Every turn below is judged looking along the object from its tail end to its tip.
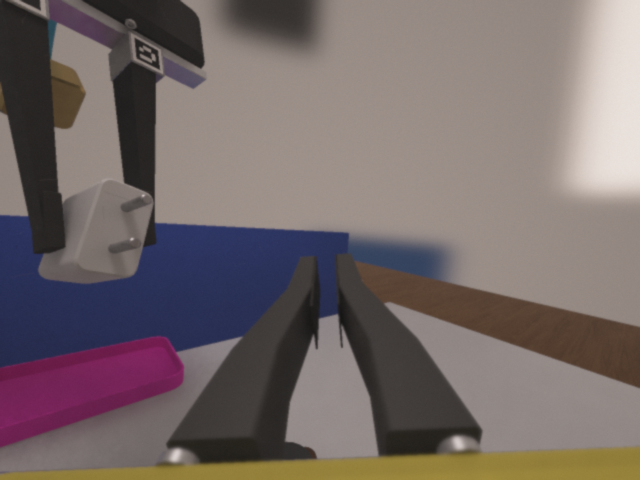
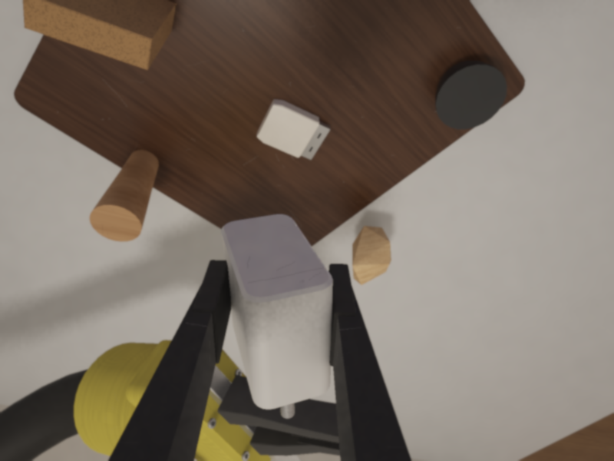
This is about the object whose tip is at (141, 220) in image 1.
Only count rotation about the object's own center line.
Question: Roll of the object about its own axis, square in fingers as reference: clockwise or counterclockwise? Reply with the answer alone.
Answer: counterclockwise
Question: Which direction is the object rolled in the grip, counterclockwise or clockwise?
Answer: counterclockwise
